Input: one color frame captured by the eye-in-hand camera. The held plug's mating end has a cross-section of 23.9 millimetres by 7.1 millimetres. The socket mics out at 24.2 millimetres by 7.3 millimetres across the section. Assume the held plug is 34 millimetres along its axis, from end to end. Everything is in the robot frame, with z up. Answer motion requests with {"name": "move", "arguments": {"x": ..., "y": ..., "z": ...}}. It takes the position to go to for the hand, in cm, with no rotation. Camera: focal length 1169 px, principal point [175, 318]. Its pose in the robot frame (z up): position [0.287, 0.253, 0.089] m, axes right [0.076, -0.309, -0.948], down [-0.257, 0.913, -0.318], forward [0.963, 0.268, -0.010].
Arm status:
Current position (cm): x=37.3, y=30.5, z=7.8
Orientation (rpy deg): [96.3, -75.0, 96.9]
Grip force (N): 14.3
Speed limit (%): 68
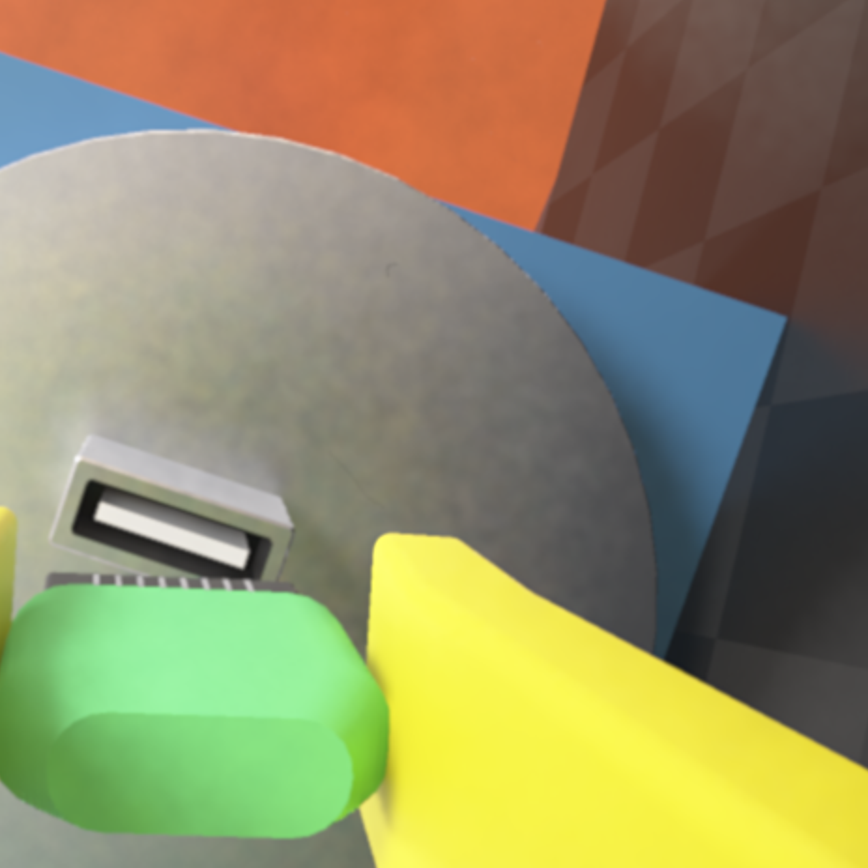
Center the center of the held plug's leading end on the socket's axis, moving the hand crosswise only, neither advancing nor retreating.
{"name": "move", "arguments": {"x": 37.3, "y": 30.5, "z": 7.8}}
